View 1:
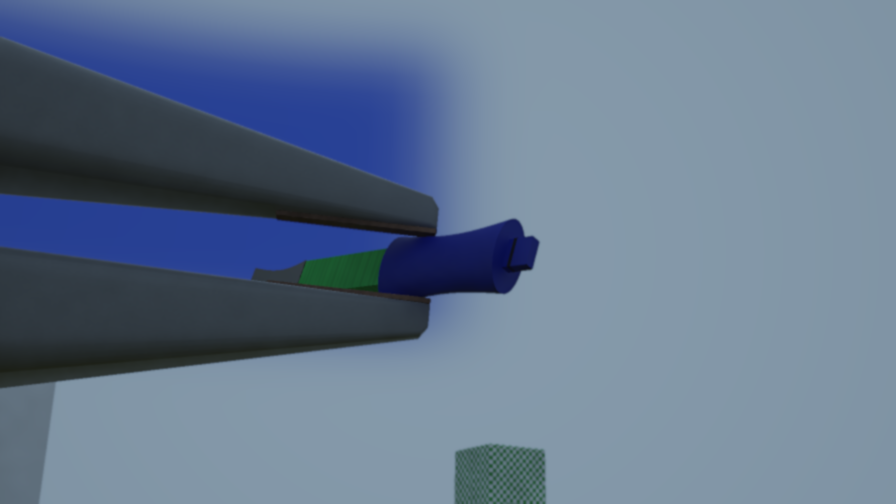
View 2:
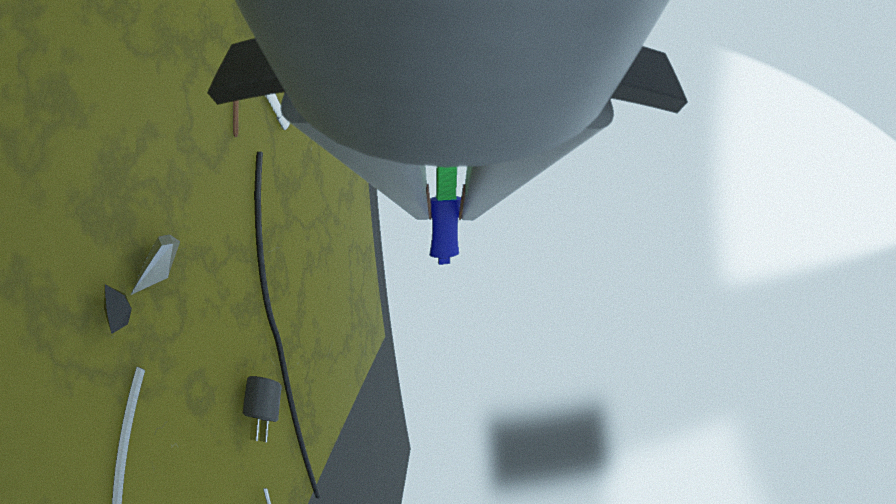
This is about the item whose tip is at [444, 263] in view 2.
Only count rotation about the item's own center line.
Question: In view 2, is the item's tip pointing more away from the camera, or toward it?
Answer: away
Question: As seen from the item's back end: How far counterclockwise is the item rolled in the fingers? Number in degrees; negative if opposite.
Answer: 15.2
